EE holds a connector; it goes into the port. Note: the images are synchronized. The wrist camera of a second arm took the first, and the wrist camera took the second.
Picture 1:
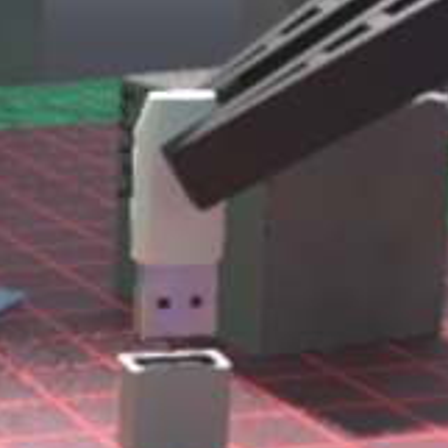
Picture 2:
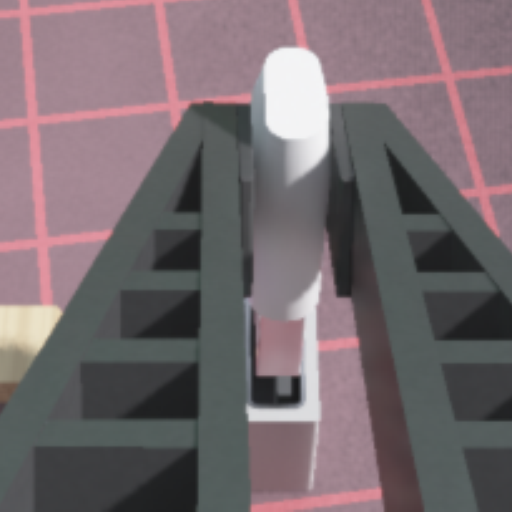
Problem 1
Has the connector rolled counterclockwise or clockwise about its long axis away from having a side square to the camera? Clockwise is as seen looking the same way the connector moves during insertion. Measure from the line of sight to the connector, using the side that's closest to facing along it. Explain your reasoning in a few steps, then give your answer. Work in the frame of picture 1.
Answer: Across its tip, its midline runs from [137, 334] to [211, 331]
Square to the camera, that would run from [136, 331] to [212, 334]
So it's rolled about 17° counterclockwise
=> Counterclockwise

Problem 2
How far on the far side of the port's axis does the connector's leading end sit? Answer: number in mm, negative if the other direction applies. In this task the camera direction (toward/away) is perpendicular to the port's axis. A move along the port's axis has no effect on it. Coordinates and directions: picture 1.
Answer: 0.0

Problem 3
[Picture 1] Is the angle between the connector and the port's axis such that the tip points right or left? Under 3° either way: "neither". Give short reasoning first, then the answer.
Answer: Tip at [174, 333]
30 mm back along its center line: [180, 148]
If it were straight, that would be at [180, 148]
The difference has a component of 0.1 px left
At about 6.53 px/mm, that's 0.1 / 6.53 = 0.0 mm
Its top leans asin(0.0 / 30) = 0° that way
=> neither

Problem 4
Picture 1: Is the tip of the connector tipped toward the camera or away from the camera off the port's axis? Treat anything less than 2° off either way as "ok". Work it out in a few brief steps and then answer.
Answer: If it were straight, the connector would be seen about 74° from end-on
It's seen about 74° from end-on
Its top leans 74 - 74 = 0°
=> ok
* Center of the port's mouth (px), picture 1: [174, 360]
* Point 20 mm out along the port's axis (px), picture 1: [178, 239]
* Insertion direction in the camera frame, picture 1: [0.02, 0.97, 0.26]
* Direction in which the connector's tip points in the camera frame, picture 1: [0.02, 0.97, 0.26]
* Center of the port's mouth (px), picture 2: [275, 348]
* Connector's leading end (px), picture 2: [277, 324]
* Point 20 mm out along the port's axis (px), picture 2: [282, 240]
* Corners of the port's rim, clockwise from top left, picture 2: [249, 294], [298, 295], [301, 405], [250, 404]
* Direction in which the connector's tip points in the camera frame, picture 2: [-0.03, 0.72, 0.69]
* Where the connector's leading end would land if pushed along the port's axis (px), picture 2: [275, 347]
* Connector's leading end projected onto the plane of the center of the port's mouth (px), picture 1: [173, 360]
